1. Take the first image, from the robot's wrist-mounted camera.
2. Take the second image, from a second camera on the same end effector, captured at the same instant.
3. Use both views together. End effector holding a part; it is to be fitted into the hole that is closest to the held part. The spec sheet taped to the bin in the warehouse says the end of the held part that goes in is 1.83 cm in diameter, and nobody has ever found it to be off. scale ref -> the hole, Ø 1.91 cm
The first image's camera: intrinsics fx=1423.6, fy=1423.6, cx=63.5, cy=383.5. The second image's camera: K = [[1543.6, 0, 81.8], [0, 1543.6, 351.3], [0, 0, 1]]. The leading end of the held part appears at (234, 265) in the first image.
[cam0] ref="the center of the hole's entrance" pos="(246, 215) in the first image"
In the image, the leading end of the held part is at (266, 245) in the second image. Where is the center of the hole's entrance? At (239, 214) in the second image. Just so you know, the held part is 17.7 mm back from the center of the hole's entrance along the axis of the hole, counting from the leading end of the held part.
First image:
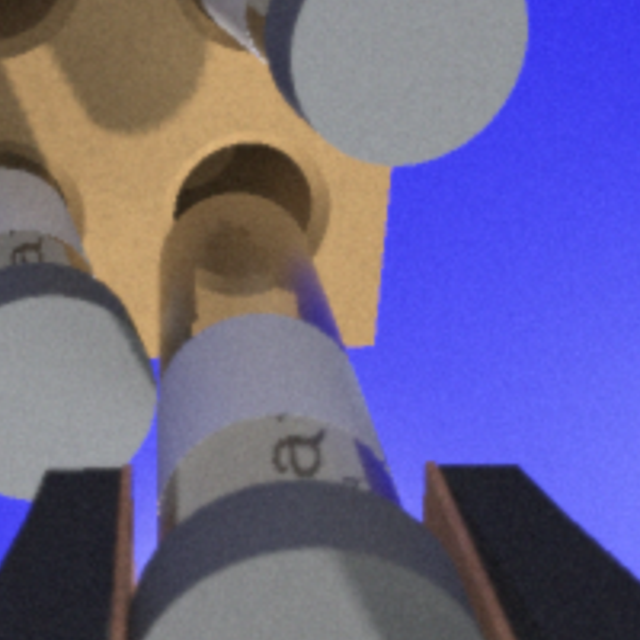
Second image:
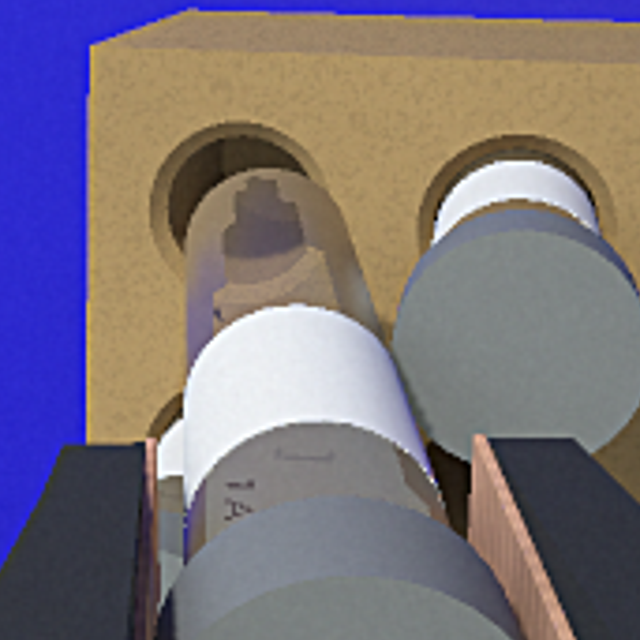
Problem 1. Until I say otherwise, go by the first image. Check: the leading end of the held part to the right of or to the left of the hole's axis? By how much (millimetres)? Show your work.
Tip at (234, 265), hole at (246, 215)
Gap along the axis ≈ 17.7 mm
Pushed straight in, it lands at (202, 219)
Its miss has a component of 43.7 px to the left
Scale that way ≈ 7.35 px/mm
Offset = 43.7 / 7.35 = 5.9 mm
Answer: 5.9 mm left

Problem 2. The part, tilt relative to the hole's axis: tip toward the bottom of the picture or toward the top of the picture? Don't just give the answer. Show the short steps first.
Tip at (234, 265)
50 mm back along its center line: (260, 419)
If it were straight, that would be at (364, 455)
The difference has a component of 36.1 px toward the top of the picture
At about 9.96 px/mm, that's 36.1 / 9.96 = 3.6 mm
Its back end leans asin(3.6 / 50) = 4° that way, so its tip points toward the bottom of the picture
Answer: Down

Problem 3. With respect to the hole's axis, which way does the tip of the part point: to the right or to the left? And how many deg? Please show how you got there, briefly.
Tip at (234, 265)
50 mm back along its center line: (260, 419)
If it were straight, that would be at (364, 455)
The difference has a component of 103.6 px to the left
At about 10.84 px/mm, that's 103.6 / 10.84 = 9.6 mm
Its back end leans asin(9.6 / 50) = 11° that way, so its tip points to the right
Answer: 11° right
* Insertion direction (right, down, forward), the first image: [-0.13, -0.42, 0.90]
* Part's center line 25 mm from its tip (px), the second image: (278, 319)
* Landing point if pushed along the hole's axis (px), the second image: (286, 215)
